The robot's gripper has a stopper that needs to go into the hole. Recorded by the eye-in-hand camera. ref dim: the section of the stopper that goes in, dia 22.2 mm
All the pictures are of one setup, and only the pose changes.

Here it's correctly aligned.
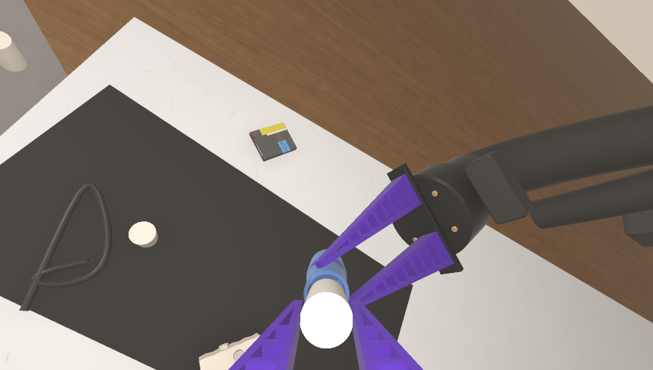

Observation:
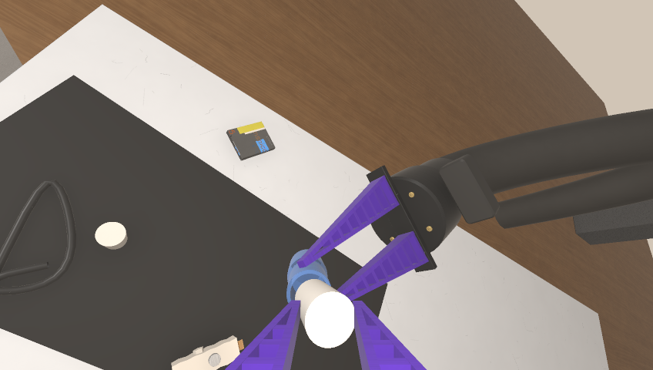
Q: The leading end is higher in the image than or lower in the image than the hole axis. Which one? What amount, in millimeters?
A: 0 mm
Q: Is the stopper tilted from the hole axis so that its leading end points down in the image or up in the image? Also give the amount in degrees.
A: 0°
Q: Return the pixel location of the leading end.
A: [313, 298]
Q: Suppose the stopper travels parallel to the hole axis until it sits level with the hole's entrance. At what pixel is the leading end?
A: [312, 293]

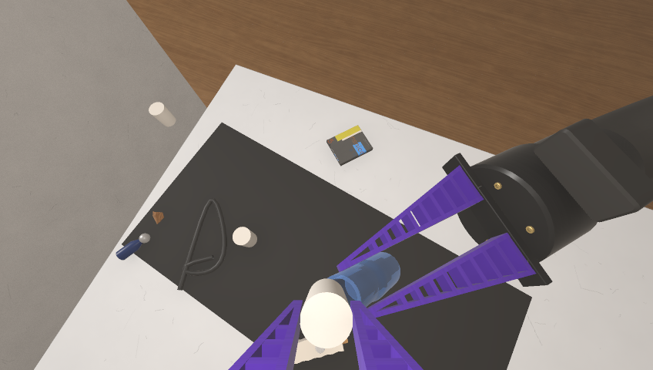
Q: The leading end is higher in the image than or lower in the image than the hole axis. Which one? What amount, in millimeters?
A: higher, 3 mm
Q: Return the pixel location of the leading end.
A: [326, 297]
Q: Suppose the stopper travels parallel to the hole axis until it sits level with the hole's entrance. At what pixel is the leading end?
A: [335, 292]

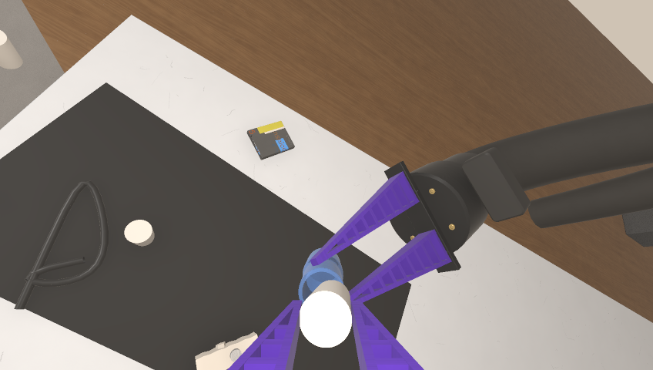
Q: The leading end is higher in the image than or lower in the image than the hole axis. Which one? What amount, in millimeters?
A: lower, 3 mm
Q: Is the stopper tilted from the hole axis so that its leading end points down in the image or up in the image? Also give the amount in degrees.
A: down, 2°
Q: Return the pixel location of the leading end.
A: [332, 299]
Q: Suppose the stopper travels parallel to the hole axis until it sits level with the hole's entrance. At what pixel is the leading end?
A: [331, 296]

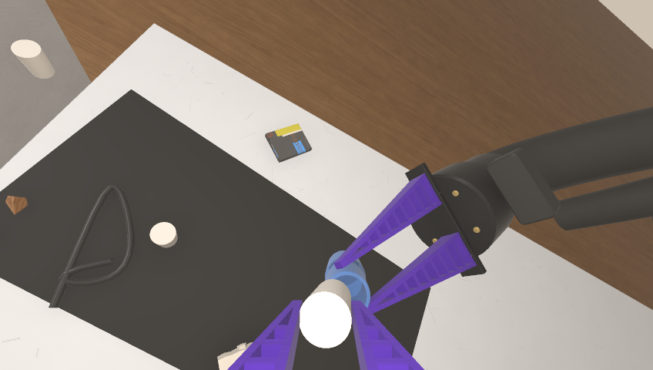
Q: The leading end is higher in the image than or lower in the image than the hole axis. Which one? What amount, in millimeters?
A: 0 mm
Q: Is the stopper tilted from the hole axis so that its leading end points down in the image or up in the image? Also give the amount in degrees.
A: 0°
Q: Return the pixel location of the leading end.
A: [332, 298]
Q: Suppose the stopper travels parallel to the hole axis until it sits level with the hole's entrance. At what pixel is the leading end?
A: [332, 295]

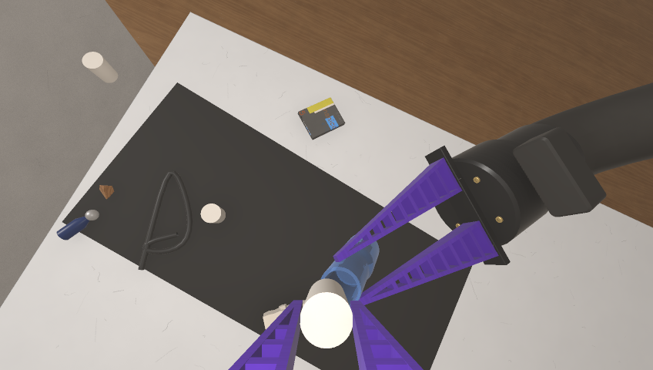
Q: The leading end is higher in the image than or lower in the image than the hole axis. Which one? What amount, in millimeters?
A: higher, 2 mm
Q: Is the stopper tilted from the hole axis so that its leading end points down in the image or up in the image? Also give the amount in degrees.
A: down, 9°
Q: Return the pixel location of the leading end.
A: [326, 297]
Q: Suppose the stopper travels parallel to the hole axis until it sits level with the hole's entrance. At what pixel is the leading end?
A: [335, 284]

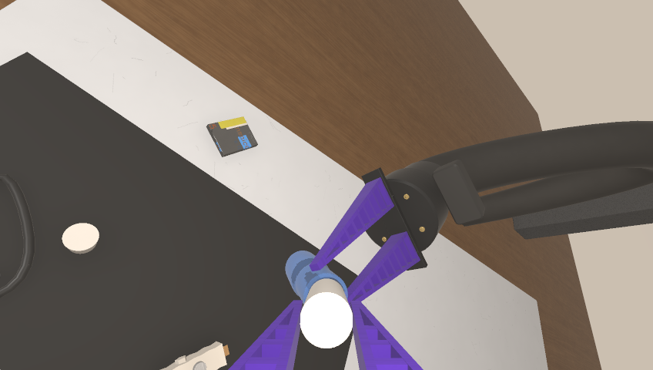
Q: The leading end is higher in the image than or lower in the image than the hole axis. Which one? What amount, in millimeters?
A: higher, 2 mm
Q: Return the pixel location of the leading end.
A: [326, 297]
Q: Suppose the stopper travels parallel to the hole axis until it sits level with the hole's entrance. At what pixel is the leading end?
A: [323, 293]

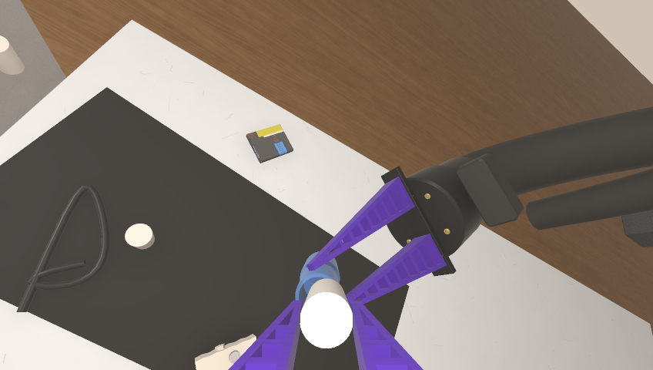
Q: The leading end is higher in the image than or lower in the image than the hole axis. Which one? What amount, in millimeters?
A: higher, 2 mm
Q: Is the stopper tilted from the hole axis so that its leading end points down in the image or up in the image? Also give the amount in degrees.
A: 0°
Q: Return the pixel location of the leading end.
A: [326, 297]
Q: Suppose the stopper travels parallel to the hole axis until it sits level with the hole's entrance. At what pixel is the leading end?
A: [326, 293]
